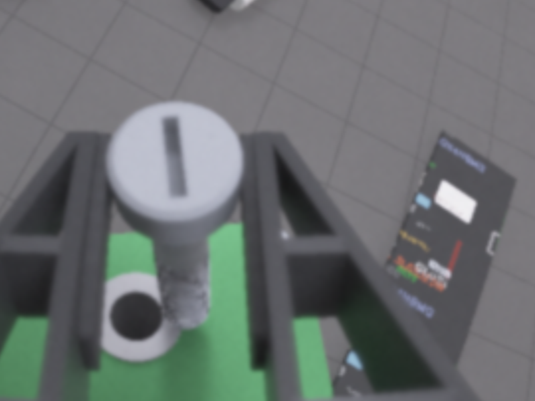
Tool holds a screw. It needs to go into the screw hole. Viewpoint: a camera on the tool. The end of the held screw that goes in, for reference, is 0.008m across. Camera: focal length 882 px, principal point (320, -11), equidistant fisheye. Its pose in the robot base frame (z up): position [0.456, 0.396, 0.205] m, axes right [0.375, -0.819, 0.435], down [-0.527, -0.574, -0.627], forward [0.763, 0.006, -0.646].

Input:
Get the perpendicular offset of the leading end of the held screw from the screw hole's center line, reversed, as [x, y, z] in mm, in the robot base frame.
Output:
[-4.0, 6.8, -2.6]
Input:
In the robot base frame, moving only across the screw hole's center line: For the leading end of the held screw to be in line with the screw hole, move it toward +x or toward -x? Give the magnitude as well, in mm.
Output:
-x, 4 mm
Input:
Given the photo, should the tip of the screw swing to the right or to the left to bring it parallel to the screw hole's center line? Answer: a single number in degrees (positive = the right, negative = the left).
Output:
-1.3
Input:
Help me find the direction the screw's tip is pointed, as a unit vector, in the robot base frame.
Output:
[0.20, -0.28, -0.94]
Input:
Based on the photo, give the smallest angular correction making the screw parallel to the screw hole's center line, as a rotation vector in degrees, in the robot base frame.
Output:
[1, 1, 0]
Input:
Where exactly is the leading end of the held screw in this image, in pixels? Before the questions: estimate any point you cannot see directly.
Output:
(185, 306)
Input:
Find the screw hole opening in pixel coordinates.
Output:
(136, 316)
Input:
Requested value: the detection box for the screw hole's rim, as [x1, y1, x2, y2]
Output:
[109, 291, 163, 341]
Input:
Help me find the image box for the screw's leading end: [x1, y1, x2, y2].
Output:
[162, 285, 209, 329]
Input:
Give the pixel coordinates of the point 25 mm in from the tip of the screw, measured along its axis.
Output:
(180, 246)
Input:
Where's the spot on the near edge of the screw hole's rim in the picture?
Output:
(138, 341)
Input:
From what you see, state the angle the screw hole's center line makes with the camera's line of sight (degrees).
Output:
19.1 deg
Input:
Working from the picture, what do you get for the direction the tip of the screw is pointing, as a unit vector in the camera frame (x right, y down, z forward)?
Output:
[-0.11, 0.64, 0.76]
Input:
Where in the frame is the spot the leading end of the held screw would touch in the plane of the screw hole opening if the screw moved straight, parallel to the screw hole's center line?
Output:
(186, 316)
